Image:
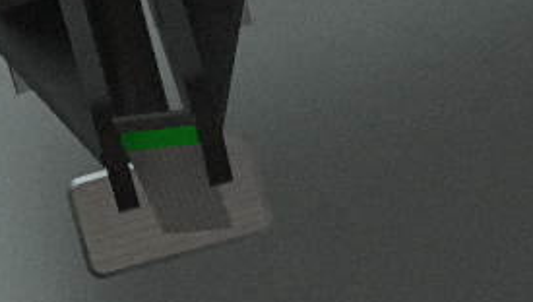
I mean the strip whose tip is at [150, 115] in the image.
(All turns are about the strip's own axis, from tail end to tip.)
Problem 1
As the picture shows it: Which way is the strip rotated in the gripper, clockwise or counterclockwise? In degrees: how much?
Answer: clockwise, 15°
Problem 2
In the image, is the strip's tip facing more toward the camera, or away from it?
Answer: toward
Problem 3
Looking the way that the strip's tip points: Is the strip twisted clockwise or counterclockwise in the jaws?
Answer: counterclockwise
